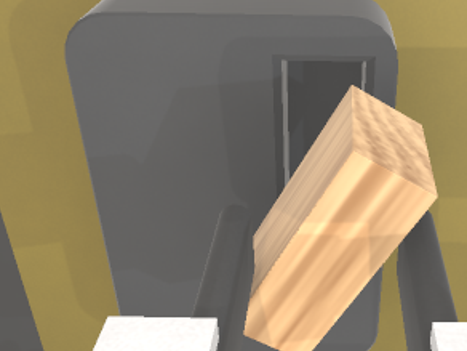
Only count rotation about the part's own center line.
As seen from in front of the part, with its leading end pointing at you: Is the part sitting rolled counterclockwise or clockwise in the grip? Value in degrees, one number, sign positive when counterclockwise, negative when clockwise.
30

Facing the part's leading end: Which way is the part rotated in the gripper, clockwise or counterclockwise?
counterclockwise

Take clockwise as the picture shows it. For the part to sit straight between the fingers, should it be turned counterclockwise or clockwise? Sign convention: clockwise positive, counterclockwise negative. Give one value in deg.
-30
